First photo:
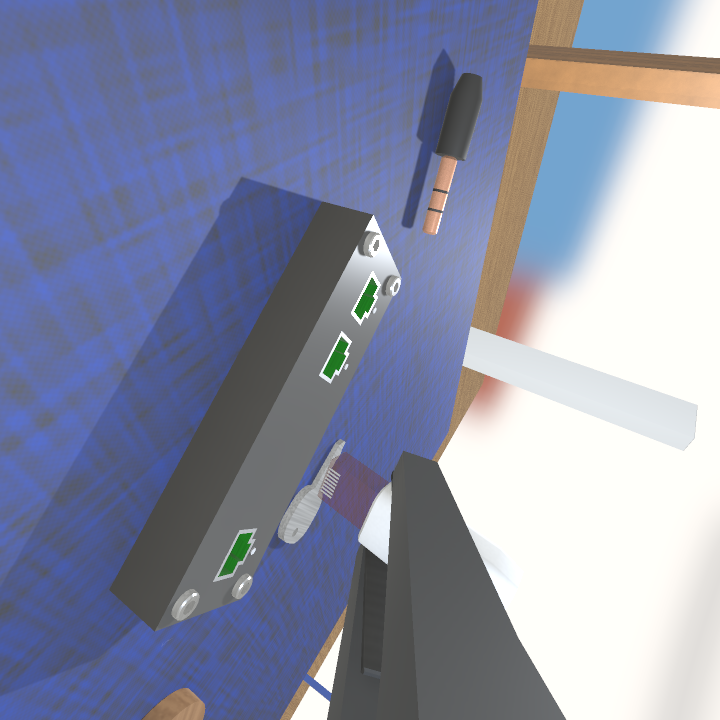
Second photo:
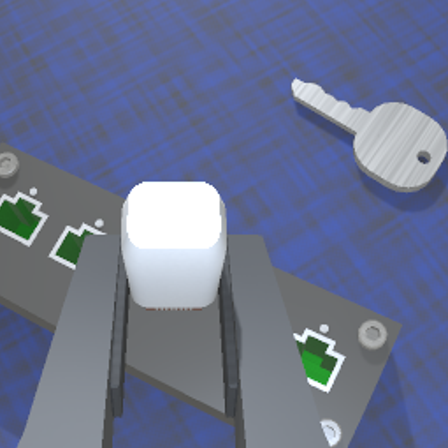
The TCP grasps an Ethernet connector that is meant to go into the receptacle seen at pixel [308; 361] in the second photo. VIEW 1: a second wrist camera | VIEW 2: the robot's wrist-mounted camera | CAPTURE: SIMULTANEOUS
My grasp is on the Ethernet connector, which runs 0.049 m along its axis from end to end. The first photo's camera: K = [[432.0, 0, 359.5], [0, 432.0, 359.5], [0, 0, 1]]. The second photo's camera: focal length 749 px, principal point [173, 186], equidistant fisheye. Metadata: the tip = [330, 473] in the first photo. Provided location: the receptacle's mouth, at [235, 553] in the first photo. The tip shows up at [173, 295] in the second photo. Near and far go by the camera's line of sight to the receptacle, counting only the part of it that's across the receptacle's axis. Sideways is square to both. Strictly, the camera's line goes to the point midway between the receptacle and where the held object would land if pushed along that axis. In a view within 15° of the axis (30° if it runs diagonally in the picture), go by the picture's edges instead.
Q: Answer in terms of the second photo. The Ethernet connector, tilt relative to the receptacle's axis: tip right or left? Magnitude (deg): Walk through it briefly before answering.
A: Tip at [173, 295]
30 mm back along its center line: [173, 252]
If it were straight, that would be at [156, 243]
The difference has a component of 17.2 px right
At about 5.75 px/mm, that's 17.2 / 5.75 = 3.0 mm
Its rear end leans asin(3.0 / 30) = 6° that way, so its tip points left
So: Left, 6°
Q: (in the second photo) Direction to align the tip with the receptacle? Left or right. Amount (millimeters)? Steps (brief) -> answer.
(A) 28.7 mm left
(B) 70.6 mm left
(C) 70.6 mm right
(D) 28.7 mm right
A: Tip at [173, 295], receptacle at [308, 361]
Gap along the axis ≈ 15.3 mm
Pushed straight in, it lands at [180, 315]
Its miss has a component of 126.8 px left
Scale that way ≈ 4.42 px/mm
Offset = 126.8 / 4.42 = 28.7 mm
So: D
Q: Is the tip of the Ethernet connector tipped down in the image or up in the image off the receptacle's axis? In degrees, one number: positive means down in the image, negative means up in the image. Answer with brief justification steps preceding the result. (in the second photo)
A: Tip at [173, 295]
30 mm back along its center line: [173, 252]
If it were straight, that would be at [156, 243]
The difference has a component of 9.5 px down in the image
At about 5.41 px/mm, that's 9.5 / 5.41 = 1.8 mm
Its rear end leans asin(1.8 / 30) = 3° that way, so its tip points up in the image
So: -3
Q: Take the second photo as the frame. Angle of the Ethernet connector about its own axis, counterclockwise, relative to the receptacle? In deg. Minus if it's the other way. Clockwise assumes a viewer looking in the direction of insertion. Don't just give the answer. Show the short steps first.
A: Across its tip, its midline runs from [146, 295] to [201, 295]
Matched to the receptacle, that would run from [149, 283] to [198, 308]
So it's rolled about 28° counterclockwise
So: 28
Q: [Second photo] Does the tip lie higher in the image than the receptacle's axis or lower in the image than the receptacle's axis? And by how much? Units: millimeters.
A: Higher, 11.9 mm
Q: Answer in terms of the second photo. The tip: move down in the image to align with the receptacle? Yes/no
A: Yes
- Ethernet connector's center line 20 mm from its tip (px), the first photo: [394, 520]
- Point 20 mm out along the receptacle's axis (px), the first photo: [294, 596]
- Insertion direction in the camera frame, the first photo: [-0.85, -0.36, 0.39]
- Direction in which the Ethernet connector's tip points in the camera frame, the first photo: [-0.79, -0.46, 0.41]
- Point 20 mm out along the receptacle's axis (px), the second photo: [315, 340]
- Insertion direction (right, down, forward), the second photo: [0.10, 0.43, 0.90]
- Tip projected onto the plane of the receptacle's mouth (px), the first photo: [284, 447]
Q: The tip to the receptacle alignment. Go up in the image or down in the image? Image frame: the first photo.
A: Down
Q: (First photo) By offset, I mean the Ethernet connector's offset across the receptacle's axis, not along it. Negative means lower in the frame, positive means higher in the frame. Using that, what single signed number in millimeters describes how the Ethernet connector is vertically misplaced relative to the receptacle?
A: +29.2 mm
